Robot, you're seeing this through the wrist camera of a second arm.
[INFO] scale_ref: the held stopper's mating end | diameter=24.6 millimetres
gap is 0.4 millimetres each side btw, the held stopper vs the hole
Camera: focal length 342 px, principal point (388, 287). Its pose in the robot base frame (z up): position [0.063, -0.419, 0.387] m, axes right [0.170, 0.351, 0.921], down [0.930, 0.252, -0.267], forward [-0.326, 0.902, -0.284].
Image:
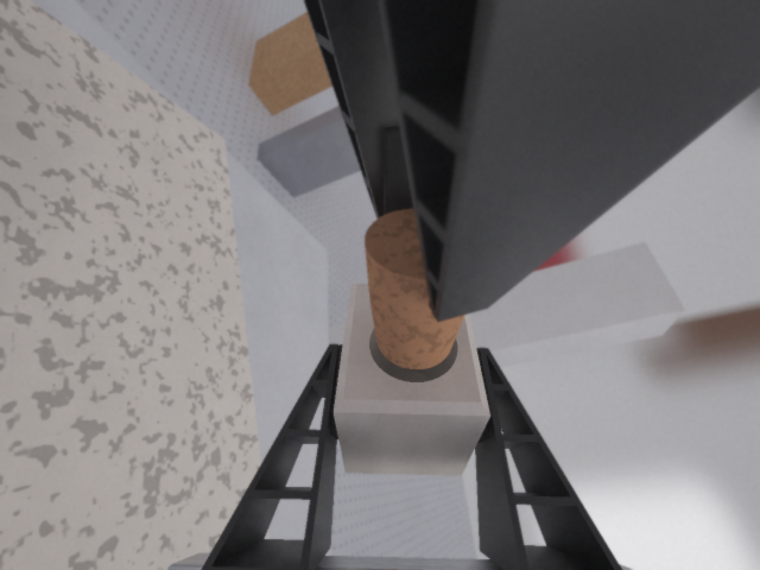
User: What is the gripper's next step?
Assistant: It's lined up and straight, so slide it straight in.
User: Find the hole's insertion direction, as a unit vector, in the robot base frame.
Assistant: [0.45, 0.80, -0.41]
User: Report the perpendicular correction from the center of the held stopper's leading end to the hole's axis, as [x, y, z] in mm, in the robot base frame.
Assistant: [0.0, 0.0, -0.1]
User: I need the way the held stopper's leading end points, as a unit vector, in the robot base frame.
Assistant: [0.45, 0.80, -0.40]
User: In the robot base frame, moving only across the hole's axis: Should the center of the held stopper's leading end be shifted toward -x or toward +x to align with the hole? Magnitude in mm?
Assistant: 0.0 mm
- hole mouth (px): (413, 343)
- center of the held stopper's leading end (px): (414, 337)
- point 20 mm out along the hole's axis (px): (418, 294)
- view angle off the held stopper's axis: 39°
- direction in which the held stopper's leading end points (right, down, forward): [-0.02, 0.73, 0.68]
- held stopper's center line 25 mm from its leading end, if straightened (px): (421, 270)
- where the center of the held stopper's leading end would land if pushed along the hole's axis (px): (413, 343)
